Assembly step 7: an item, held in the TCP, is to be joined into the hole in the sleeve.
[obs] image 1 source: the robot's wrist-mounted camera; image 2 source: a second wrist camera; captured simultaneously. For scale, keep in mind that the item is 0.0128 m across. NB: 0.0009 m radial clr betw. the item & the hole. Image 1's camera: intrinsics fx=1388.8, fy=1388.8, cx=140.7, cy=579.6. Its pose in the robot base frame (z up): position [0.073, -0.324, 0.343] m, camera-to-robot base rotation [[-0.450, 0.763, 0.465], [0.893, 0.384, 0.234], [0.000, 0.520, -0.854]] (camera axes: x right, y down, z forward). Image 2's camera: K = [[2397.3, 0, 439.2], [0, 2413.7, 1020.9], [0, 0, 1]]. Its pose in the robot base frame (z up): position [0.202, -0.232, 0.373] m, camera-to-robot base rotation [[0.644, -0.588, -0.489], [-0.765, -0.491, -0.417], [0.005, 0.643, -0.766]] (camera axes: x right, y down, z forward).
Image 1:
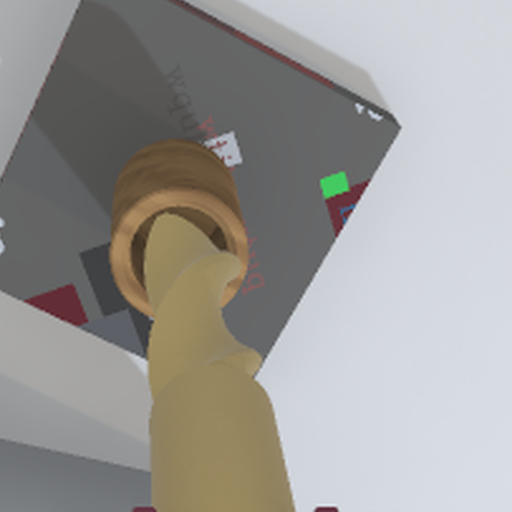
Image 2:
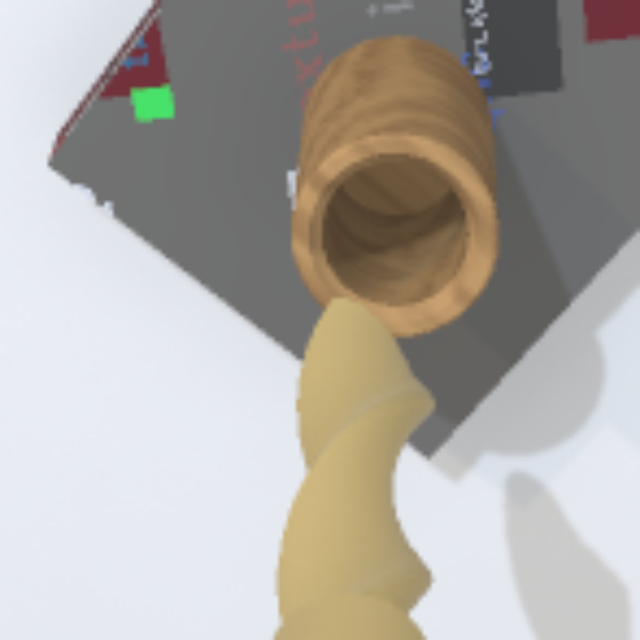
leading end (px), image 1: [190, 249]
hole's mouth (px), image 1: [179, 257]
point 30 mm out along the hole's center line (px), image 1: [184, 332]
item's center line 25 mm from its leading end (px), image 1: [198, 314]
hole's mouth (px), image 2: [395, 240]
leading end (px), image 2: [369, 354]
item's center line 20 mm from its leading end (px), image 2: [363, 451]
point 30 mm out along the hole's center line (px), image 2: [391, 374]
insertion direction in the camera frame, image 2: [0.00, -0.64, 0.77]
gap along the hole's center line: 0.014 m
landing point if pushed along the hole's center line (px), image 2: [371, 293]
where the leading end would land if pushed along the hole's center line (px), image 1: [187, 218]
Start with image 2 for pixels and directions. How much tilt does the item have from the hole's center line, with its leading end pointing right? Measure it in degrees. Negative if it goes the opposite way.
1
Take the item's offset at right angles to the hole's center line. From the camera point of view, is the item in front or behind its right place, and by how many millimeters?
Behind, 6 mm
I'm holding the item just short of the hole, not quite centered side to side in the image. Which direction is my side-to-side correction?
Rightward.
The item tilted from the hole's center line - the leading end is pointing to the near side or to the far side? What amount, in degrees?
0°
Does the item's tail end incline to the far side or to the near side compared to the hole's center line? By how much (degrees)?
0°
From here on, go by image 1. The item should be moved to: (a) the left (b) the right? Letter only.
a
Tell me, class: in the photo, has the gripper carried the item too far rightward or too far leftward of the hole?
It has carried it too far rightward.
